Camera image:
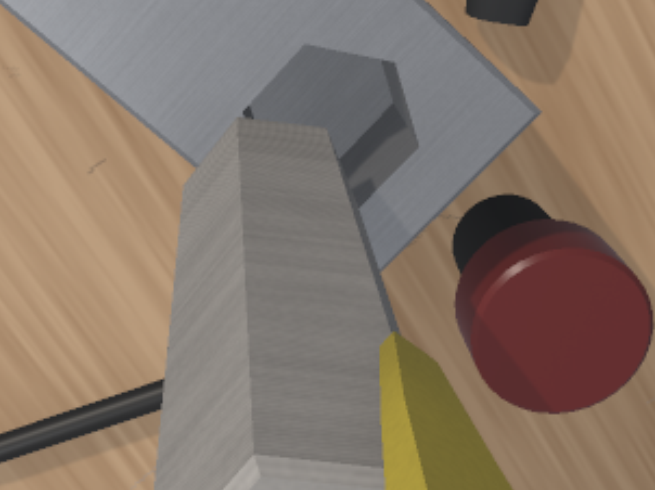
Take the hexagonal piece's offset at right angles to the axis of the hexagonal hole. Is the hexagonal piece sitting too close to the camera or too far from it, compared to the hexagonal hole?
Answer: Too far

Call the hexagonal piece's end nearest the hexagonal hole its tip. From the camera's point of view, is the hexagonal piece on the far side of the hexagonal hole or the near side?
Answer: The far side

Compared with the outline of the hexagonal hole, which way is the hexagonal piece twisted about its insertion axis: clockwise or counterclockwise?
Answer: It's twisted counterclockwise.

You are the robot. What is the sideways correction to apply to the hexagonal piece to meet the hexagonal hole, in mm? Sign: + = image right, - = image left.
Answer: +12.1 mm
